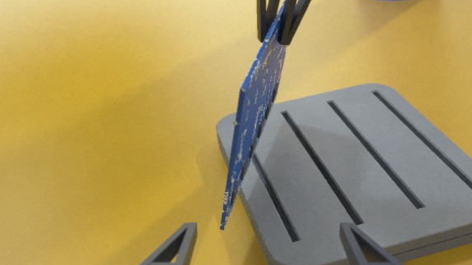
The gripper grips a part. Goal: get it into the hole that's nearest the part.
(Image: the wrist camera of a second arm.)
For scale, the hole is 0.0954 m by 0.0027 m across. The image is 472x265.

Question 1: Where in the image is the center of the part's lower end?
(252,154)
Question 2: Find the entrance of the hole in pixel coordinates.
(261,172)
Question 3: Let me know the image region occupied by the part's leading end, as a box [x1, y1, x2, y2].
[221, 99, 275, 226]
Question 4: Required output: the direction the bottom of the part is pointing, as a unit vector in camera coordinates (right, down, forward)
[-0.15, 0.66, 0.74]
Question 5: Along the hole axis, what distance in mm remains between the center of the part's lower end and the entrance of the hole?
9.3 mm
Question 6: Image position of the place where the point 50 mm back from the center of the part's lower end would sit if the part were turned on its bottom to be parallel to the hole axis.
(239,44)
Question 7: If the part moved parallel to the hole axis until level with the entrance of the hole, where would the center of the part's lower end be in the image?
(254,170)
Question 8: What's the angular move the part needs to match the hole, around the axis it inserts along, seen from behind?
30 degrees counterclockwise
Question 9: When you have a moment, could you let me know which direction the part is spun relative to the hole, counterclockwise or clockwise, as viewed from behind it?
Clockwise
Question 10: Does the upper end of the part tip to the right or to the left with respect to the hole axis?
right
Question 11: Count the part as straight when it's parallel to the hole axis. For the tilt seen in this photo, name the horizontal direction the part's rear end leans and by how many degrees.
Right, 13°
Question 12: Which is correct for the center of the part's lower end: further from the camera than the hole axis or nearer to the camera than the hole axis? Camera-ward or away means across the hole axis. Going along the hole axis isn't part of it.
further
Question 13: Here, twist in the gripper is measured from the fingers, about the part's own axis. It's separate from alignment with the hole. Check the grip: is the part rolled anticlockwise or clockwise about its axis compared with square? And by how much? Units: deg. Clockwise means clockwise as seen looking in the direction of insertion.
clockwise, 28°
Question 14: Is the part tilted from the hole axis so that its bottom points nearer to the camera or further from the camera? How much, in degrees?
further, 8°
